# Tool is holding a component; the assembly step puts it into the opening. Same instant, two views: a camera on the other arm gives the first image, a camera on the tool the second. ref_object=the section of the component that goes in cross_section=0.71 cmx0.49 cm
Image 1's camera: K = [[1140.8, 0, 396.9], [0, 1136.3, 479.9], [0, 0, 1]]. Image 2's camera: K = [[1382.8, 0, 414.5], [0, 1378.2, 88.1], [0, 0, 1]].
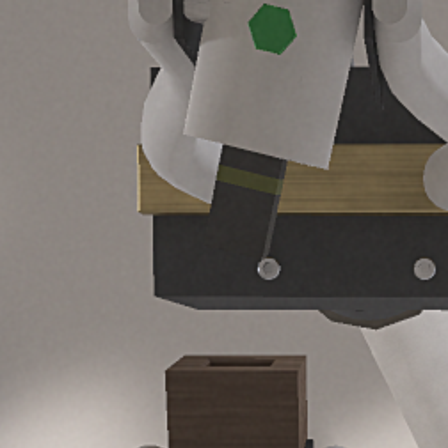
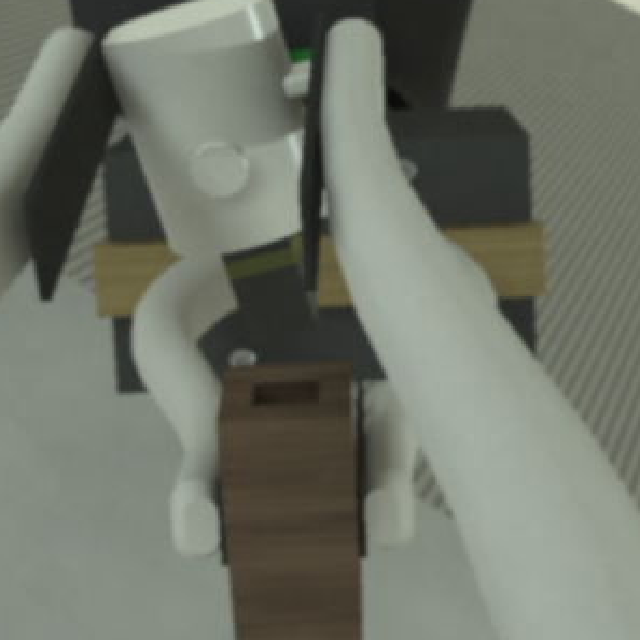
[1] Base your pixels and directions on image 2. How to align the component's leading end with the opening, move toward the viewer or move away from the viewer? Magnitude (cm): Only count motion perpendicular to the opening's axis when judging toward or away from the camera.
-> away, 0.81 cm
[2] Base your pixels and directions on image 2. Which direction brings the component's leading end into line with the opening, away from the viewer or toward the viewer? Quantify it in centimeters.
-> away, 0.81 cm
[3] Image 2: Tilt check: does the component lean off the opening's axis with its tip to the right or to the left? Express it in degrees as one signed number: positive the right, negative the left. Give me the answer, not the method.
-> +13
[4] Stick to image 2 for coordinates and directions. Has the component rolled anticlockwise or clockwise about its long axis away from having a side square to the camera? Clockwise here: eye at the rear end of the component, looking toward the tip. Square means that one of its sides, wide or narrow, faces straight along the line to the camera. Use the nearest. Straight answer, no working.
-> clockwise
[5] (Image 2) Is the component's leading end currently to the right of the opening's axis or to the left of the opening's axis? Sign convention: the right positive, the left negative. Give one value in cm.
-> +0.05
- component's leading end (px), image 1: (235, 251)
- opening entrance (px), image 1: (238, 362)
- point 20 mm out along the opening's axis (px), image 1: (233, 183)
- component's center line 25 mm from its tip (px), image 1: (279, 35)
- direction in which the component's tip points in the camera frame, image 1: [-0.23, 0.94, 0.24]
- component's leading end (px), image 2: (286, 325)
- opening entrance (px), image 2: (286, 390)
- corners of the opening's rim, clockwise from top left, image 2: (254, 380), (319, 377), (318, 400), (251, 404)
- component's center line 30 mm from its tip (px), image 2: (198, 61)
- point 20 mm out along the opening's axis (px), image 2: (275, 227)
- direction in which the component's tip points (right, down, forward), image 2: [0.26, 0.92, 0.30]
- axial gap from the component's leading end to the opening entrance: 1.22 cm
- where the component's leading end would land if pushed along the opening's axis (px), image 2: (292, 428)
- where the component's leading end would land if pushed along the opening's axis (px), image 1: (238, 352)
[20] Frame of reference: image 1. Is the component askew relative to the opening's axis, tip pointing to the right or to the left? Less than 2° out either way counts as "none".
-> left
